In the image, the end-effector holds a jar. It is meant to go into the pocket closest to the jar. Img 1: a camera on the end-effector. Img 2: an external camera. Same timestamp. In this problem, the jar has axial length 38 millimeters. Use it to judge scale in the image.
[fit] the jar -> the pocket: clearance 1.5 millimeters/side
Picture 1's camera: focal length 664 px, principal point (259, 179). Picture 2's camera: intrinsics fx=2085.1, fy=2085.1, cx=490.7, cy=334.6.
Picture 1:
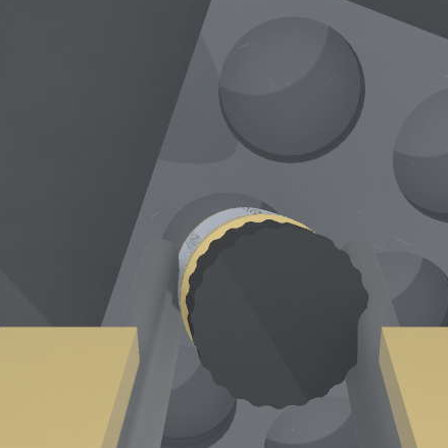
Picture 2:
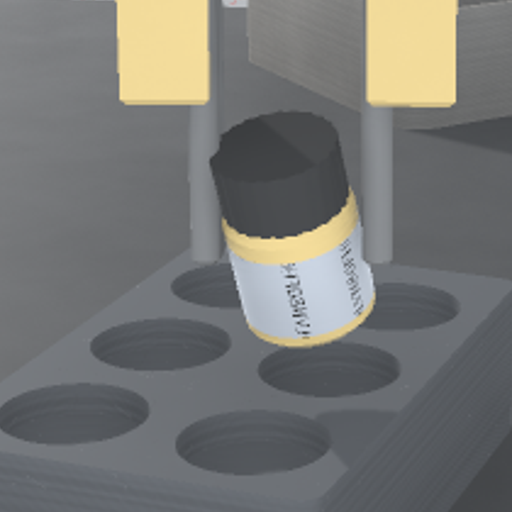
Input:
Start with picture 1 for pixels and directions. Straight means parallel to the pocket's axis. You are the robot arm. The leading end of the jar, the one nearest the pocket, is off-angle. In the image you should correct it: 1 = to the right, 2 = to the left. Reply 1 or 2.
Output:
1
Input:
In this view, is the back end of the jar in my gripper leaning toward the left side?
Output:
No
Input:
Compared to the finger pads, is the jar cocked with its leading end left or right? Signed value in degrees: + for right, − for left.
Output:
-9
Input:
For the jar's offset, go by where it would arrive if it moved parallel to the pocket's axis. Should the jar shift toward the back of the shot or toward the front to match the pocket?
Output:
Toward the back
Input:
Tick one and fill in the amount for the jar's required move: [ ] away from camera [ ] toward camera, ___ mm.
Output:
Away from camera, 2.1 mm
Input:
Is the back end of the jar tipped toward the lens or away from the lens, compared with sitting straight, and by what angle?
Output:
Toward the lens, 16°
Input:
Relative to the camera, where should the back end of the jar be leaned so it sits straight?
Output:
Away from the camera
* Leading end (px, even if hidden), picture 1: (241, 273)
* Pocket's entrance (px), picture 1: (228, 257)
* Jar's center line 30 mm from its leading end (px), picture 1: (271, 305)
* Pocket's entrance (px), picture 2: (329, 368)
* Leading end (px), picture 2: (312, 313)
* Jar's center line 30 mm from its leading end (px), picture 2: (281, 181)
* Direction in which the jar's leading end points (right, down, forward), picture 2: [0.13, 0.79, 0.60]
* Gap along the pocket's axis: 11.9 mm
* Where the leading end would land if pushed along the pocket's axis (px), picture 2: (313, 372)
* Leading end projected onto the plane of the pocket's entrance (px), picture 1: (243, 249)
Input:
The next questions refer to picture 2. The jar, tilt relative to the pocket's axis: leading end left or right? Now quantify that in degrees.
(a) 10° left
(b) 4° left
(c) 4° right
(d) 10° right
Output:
d
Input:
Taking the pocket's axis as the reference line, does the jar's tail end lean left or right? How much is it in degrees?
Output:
Left, 10°
